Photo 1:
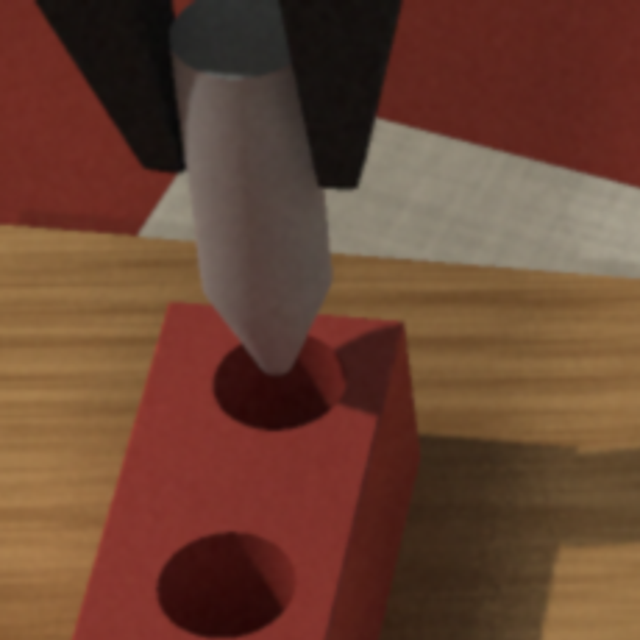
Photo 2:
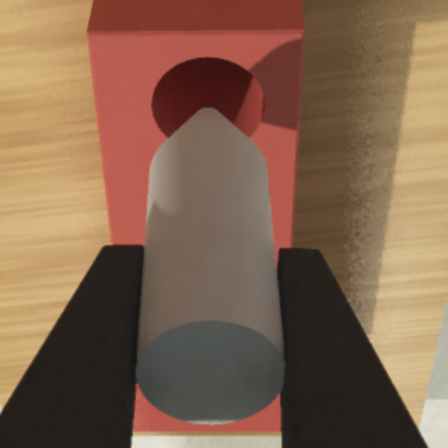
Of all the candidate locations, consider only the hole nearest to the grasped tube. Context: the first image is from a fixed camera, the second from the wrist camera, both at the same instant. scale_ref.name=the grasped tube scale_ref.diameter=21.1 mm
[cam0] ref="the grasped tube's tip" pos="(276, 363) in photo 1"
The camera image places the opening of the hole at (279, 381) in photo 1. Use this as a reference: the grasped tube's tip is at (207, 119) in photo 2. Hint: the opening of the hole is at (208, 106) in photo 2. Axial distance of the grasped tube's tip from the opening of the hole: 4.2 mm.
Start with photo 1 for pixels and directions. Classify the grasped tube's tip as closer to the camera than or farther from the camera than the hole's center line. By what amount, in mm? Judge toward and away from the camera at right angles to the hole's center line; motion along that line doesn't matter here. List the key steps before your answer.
Photo 1: tip at (276, 363), hole at (279, 381)
Photo 2: tip at (207, 119), hole at (208, 106)
Let g be the gap along the axis, d the offset away from photo 1's camera, and s the offset to the right in photo 1
s ≈ 0.0 mm
In photo 1 it looks 2.9 mm out along the axis: 0.69 g + 0.72 d = 2.9
In photo 2 it looks 2.4 mm out along the axis: 0.56 g - 0.78 d - 0.28 s = 2.4
Solving: g = 4.2 mm, d = 0.0 mm
=> 0.0 mm
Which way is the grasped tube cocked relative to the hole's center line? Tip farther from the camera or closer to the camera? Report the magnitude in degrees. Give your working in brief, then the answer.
If it were straight, the grasped tube would be seen about 44° from end-on
It's seen about 47° from end-on
Its back end leans 47 - 44 = 3° farther from the camera, so its tip points closer to the camera
=> closer, 3°
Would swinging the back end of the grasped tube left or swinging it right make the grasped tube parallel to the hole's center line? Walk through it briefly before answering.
Tip at (276, 363)
50 mm back along its center line: (250, 125)
If it were straight, that would be at (239, 137)
The difference has a component of 12.4 px right
At about 6.51 px/mm, that's 12.4 / 6.51 = 1.9 mm
Its back end leans asin(1.9 / 50) = 2° that way, so its tip points left
=> left
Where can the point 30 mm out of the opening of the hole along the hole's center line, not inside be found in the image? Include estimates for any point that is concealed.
(258, 250)
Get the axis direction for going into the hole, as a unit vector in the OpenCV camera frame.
[0.00, 0.56, 0.83]
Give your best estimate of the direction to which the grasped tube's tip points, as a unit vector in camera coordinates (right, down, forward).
[-0.03, 0.60, 0.80]
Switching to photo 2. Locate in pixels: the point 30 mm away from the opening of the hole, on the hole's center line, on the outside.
(205, 204)
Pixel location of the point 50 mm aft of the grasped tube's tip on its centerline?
(209, 291)
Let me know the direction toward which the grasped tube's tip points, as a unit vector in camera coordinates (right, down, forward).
[0.00, -0.65, 0.76]
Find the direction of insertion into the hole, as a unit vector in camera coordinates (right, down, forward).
[0.02, -0.69, 0.72]
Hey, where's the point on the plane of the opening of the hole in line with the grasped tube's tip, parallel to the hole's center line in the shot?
(208, 106)
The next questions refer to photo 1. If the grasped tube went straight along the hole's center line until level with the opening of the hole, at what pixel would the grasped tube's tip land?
(279, 381)
